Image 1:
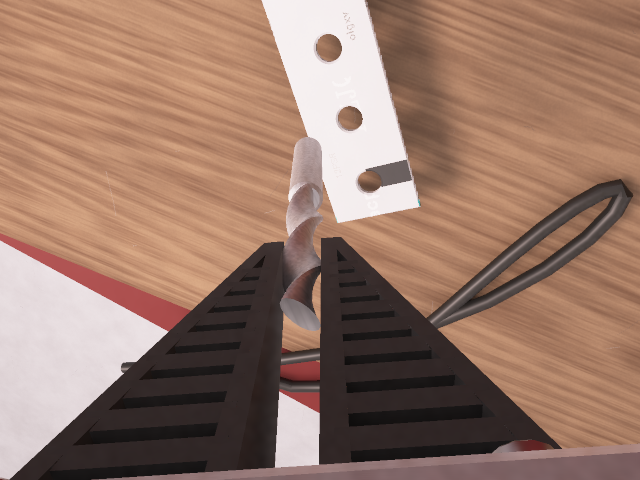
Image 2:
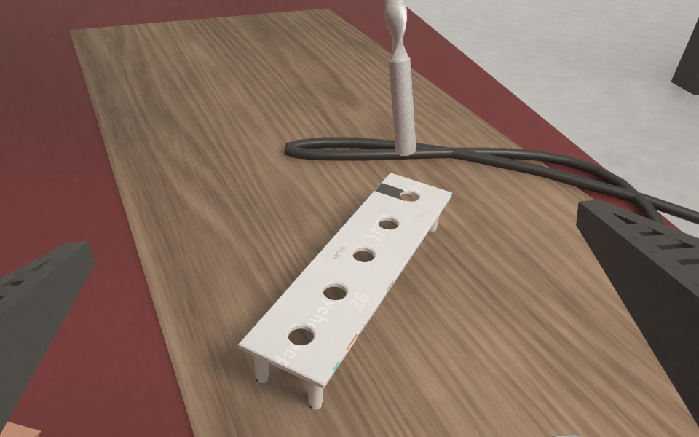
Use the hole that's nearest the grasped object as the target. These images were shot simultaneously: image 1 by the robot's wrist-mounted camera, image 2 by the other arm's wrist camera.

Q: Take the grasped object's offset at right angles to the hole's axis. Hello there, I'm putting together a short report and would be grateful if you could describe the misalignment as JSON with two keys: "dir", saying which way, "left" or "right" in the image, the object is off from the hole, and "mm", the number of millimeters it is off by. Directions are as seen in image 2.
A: {"dir": "right", "mm": 3.4}

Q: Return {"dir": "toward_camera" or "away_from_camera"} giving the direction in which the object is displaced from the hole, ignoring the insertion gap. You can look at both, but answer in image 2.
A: {"dir": "toward_camera"}

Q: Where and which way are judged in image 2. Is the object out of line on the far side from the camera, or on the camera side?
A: On the camera side, 5.0 mm.

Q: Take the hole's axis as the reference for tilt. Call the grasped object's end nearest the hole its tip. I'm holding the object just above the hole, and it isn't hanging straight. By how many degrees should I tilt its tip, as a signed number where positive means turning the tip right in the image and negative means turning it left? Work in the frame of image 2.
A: -12°

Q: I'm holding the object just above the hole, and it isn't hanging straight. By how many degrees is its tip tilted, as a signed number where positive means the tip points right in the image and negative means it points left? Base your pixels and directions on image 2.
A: 12°

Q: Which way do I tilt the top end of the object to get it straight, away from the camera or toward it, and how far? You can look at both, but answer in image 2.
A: Toward the camera, 6 degrees

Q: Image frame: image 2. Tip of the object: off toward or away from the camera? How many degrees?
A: Toward, 6°
